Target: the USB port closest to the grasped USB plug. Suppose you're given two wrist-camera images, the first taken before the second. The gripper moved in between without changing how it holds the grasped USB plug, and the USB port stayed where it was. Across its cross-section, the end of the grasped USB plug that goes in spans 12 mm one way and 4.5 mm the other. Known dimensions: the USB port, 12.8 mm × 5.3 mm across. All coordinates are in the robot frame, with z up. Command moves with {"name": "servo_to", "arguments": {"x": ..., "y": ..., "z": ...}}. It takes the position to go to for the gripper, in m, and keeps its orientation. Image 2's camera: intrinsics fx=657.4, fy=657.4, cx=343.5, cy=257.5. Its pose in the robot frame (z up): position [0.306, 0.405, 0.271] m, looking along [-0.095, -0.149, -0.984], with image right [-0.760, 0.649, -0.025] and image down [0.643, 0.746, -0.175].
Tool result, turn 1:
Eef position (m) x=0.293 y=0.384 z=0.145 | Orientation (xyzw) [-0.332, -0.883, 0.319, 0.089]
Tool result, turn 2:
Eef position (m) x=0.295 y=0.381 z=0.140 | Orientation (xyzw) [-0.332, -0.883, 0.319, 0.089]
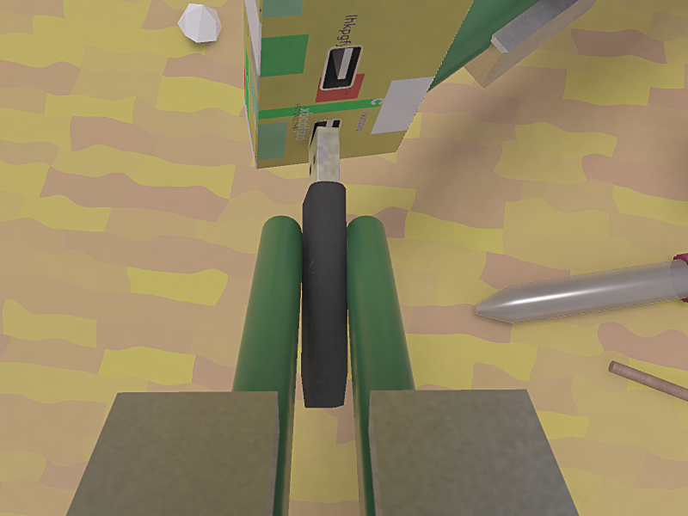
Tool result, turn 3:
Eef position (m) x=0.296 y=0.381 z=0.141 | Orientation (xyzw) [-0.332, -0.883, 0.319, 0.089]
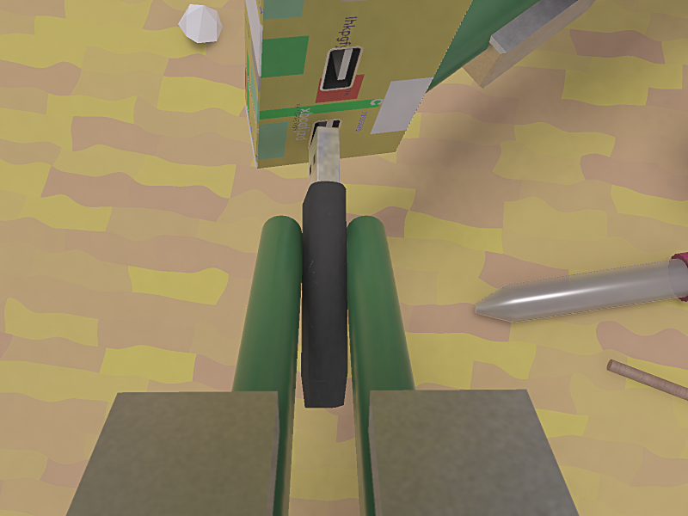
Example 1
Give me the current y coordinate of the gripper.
0.381 m
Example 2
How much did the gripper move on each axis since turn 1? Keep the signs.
x=0.003 y=-0.003 z=-0.004
